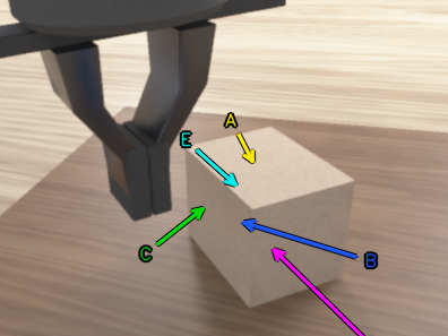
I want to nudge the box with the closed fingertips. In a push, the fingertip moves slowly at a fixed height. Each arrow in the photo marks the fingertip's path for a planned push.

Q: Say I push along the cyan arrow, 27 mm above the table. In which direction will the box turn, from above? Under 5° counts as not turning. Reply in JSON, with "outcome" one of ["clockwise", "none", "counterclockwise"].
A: {"outcome": "none"}
